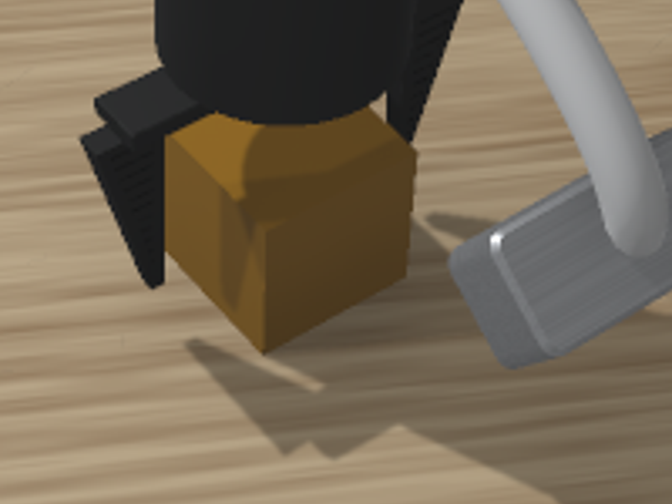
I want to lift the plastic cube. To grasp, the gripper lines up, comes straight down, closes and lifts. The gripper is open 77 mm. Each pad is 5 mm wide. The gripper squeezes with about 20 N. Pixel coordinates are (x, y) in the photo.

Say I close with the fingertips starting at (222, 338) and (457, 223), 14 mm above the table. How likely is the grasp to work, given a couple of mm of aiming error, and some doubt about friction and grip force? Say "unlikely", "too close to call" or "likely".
likely
